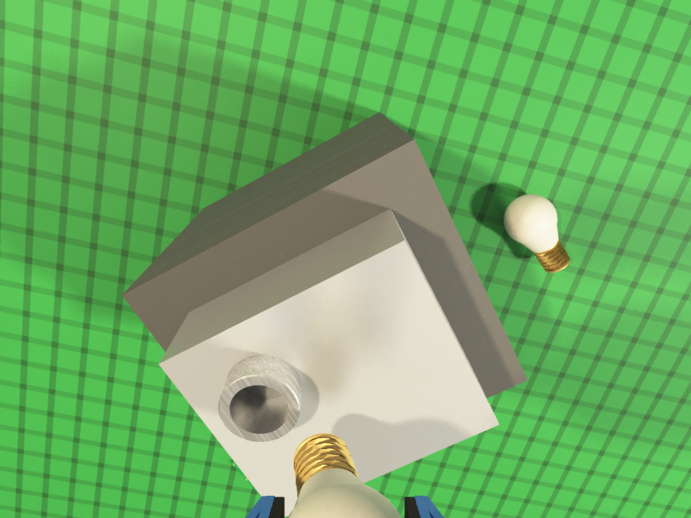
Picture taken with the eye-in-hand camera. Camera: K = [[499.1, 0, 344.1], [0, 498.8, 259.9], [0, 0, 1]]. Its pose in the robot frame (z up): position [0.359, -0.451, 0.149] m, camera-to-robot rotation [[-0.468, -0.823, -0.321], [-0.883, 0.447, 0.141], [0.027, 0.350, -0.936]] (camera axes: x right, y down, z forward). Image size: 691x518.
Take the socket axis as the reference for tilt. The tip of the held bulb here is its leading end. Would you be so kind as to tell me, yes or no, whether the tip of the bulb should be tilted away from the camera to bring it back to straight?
No

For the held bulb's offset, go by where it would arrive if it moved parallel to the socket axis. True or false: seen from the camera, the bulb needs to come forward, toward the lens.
True

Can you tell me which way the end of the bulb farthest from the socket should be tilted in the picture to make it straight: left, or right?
Left

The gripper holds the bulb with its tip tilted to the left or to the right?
The tip is tilted to the left.

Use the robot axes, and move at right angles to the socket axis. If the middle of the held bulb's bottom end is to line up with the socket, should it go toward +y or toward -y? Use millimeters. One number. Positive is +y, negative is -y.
+11.1

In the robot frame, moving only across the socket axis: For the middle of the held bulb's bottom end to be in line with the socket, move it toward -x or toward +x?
+x

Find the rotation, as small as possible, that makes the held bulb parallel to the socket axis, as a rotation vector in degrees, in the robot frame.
[-12, -1, 0]

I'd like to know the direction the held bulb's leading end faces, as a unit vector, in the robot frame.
[-0.03, 0.20, -0.98]

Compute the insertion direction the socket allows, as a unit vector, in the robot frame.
[0.00, 0.00, -1.00]
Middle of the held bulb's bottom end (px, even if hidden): (321, 457)
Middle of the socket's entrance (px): (259, 410)
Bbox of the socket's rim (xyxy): [229, 385, 288, 433]
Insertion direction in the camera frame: [-0.03, -0.35, 0.94]
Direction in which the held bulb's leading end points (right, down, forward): [-0.19, -0.23, 0.95]
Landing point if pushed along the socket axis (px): (321, 438)
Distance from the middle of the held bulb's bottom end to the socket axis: 21.5 mm
